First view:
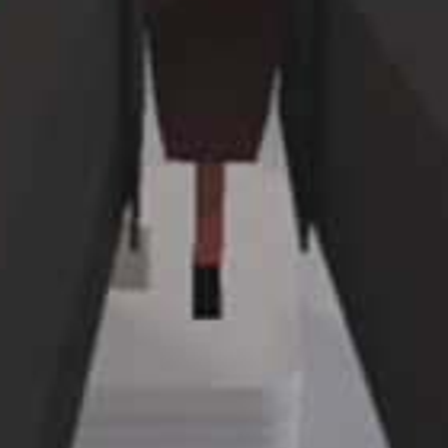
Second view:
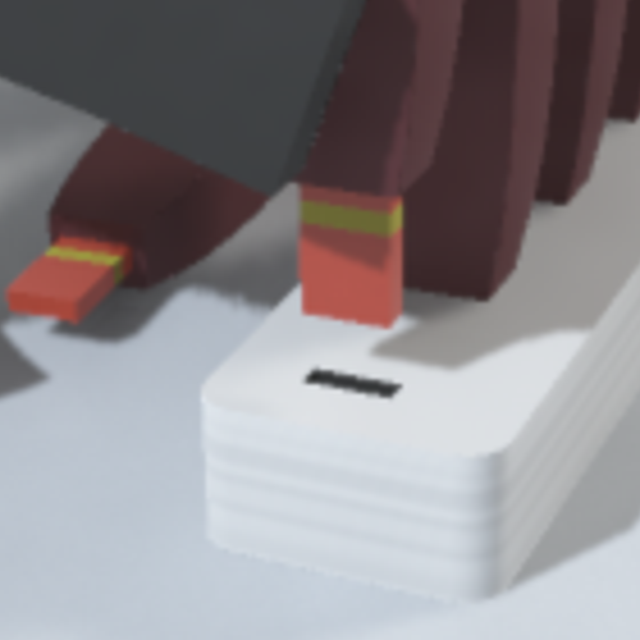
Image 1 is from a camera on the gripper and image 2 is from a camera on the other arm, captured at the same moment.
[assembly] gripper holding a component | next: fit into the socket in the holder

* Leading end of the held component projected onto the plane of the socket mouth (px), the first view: (206, 285)
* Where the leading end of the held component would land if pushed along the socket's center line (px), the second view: (352, 383)
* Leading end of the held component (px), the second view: (351, 315)
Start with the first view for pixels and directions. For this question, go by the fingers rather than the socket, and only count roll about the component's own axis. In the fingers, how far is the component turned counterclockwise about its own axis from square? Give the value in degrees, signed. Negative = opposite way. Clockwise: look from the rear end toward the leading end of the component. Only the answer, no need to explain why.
0
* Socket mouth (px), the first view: (206, 285)
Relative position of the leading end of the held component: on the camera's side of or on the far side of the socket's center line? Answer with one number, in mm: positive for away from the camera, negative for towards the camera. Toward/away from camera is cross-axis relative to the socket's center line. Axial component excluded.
0.0
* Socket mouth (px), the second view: (352, 383)
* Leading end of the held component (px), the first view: (207, 232)
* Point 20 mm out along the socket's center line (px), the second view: (350, 196)
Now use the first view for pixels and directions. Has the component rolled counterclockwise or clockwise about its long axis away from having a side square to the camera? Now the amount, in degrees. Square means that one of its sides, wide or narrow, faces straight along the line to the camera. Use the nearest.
Counterclockwise, 2 degrees
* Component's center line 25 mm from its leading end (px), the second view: (349, 71)
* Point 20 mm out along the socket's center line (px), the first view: (209, 137)
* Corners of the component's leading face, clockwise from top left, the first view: (194, 201), (220, 202), (222, 264), (194, 264)
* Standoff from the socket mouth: 7.5 mm
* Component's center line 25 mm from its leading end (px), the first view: (211, 35)
